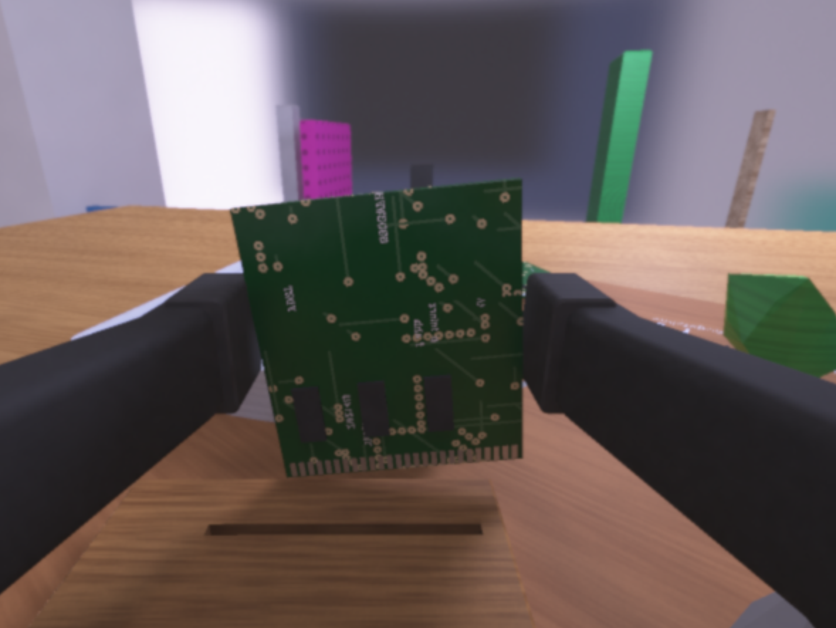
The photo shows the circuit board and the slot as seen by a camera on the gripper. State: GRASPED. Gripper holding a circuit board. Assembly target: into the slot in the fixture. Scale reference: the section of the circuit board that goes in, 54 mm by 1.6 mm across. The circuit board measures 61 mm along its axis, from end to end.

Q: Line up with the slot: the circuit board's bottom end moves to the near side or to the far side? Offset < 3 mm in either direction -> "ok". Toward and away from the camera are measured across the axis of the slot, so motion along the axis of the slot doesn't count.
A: near side
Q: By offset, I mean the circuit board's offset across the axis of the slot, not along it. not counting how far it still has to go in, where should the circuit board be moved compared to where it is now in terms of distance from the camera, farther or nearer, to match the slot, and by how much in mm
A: nearer, 14 mm
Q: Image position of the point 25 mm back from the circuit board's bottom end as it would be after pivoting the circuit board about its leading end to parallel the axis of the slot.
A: (405, 369)
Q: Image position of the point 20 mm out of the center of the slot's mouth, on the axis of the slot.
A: (340, 446)
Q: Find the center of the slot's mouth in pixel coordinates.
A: (344, 529)
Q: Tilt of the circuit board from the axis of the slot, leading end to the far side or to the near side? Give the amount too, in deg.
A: 1 degree to the near side
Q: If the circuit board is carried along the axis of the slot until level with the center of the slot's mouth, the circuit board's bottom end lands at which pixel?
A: (403, 476)
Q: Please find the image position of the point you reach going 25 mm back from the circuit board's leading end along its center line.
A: (393, 369)
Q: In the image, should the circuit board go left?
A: Yes
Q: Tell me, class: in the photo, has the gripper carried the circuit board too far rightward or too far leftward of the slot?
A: It has carried it too far rightward.
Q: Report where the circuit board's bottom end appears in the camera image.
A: (403, 466)
